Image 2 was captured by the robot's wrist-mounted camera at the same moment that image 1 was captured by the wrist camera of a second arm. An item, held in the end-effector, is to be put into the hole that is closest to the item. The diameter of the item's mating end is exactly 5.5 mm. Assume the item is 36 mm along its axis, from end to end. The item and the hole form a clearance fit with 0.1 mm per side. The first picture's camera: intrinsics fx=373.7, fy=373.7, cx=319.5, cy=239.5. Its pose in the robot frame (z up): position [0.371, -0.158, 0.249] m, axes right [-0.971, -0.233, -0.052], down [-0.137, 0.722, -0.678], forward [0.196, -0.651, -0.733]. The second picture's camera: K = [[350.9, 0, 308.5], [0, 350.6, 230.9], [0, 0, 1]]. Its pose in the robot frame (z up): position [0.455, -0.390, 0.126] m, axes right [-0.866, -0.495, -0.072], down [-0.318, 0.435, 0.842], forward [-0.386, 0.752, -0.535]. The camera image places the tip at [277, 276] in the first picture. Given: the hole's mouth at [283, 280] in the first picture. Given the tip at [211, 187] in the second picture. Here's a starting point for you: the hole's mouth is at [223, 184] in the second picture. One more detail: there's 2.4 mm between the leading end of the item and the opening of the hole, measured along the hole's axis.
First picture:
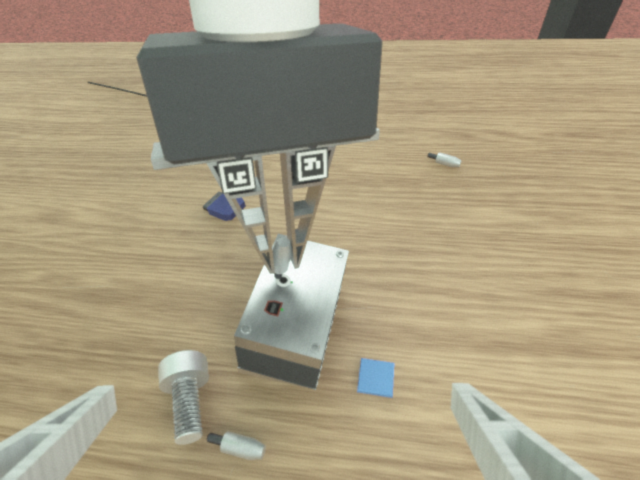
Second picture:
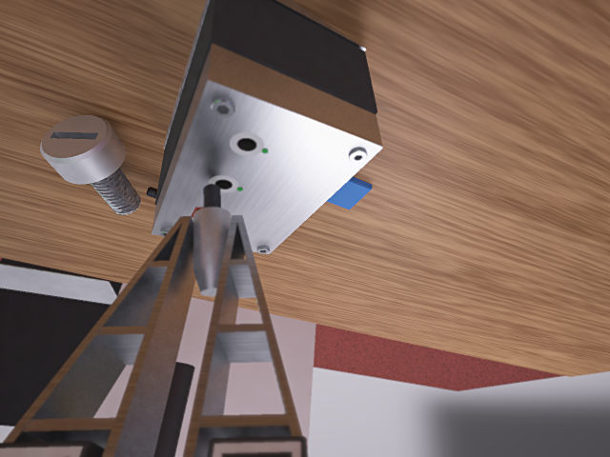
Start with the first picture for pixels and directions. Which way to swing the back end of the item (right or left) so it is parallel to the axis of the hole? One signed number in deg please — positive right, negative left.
-5

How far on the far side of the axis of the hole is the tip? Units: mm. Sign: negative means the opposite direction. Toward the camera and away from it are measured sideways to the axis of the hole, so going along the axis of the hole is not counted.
+1.2

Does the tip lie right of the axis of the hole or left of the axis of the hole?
Left

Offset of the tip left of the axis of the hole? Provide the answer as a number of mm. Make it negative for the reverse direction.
+3.7

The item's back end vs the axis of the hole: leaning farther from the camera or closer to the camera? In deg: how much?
1° closer
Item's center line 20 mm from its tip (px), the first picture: [281, 258]
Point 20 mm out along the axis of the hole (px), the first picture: [284, 261]
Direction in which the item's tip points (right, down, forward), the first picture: [-0.18, 0.64, 0.75]
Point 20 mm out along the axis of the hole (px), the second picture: [220, 237]
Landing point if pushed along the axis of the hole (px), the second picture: [212, 181]
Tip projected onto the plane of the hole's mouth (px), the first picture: [277, 278]

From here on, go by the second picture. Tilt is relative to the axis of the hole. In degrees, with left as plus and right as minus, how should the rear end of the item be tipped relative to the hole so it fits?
+5°

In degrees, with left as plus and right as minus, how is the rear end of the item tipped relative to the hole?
-5°

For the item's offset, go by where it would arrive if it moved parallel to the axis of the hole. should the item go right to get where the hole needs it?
yes
